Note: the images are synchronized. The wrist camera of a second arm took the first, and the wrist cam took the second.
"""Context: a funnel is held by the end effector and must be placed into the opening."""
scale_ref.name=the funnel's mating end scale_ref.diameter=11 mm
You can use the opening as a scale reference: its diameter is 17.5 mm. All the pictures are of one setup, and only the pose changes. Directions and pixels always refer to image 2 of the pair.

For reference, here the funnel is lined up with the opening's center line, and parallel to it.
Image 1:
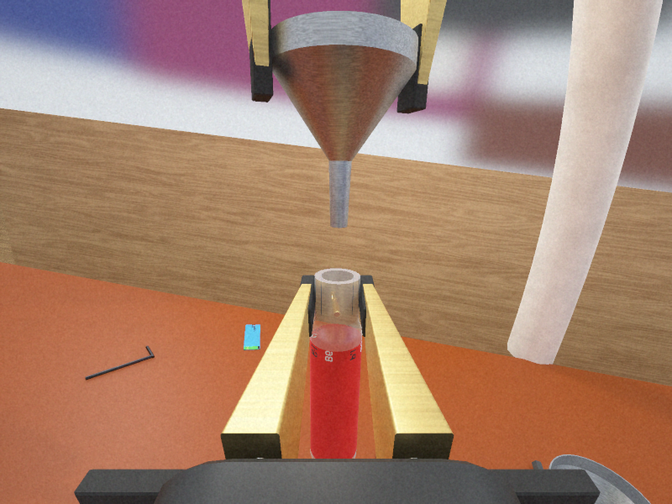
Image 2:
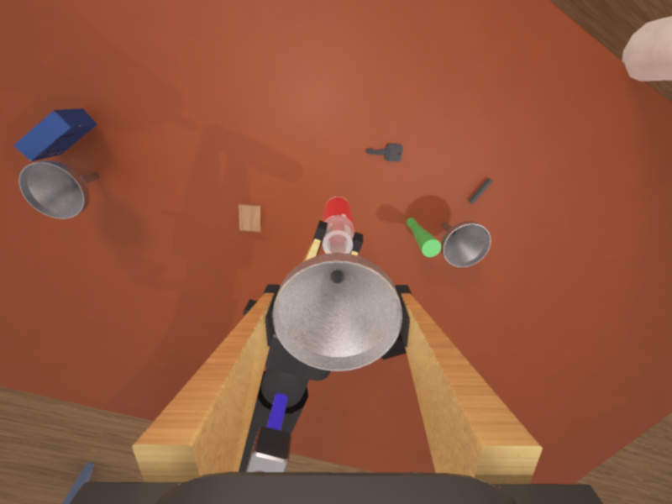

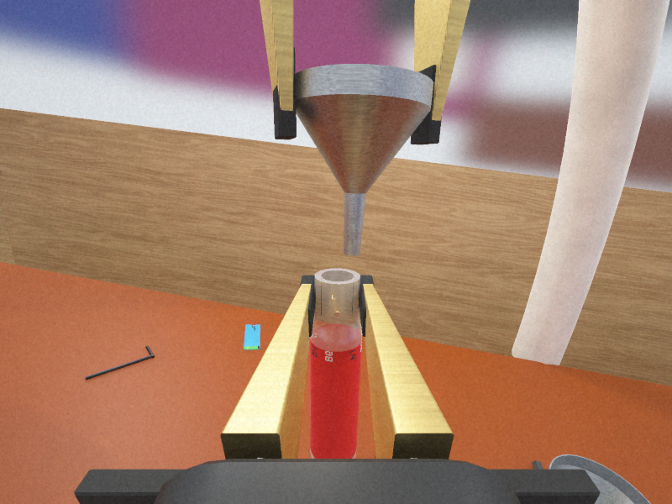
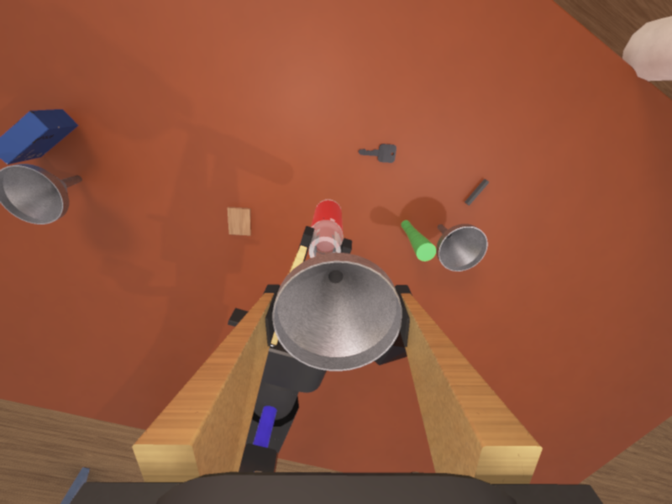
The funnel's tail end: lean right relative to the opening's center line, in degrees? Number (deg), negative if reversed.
1

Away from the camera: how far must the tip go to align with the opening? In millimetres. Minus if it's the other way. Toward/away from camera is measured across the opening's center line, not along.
0.6
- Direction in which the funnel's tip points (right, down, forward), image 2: [-0.02, -0.38, 0.92]
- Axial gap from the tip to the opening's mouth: 11.7 mm

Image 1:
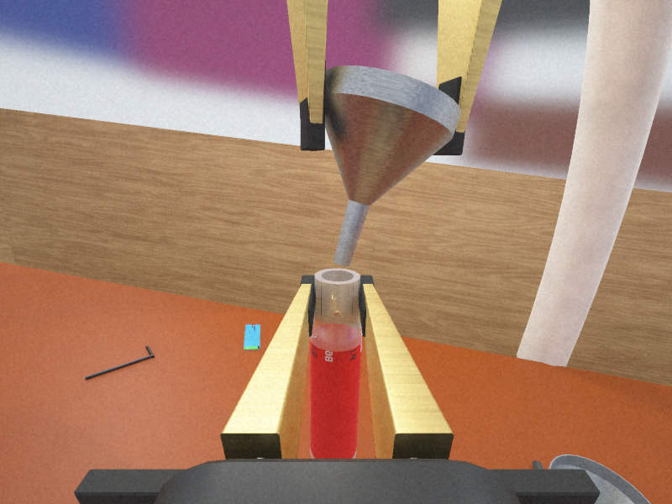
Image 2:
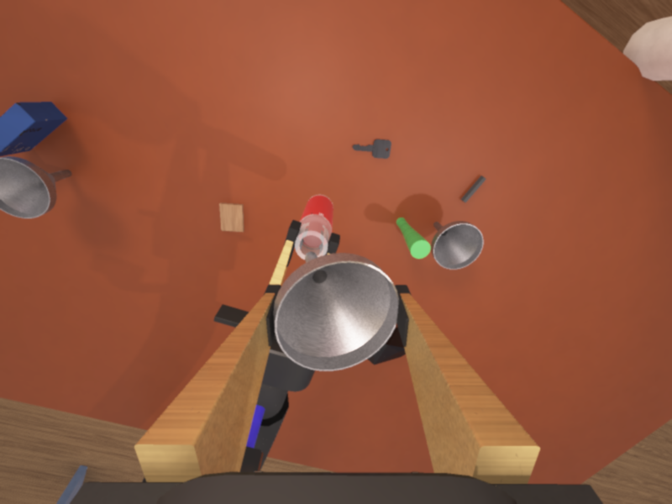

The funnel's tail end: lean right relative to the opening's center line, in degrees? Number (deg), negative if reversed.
15

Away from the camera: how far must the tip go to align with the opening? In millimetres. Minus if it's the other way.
-5.1
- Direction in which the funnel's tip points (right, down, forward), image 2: [-0.26, -0.38, 0.89]
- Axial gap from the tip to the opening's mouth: 8.6 mm

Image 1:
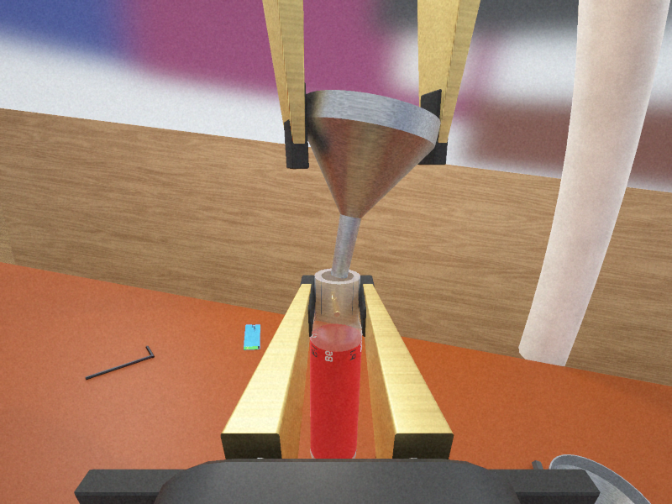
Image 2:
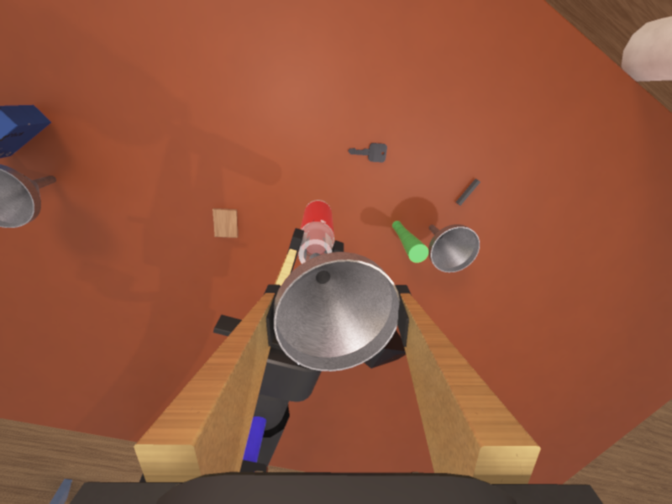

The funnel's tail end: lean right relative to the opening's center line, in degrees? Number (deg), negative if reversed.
10

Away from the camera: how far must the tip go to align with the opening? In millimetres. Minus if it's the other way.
-2.3
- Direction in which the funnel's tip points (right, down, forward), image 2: [-0.21, -0.37, 0.91]
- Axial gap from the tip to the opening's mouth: 0.9 mm
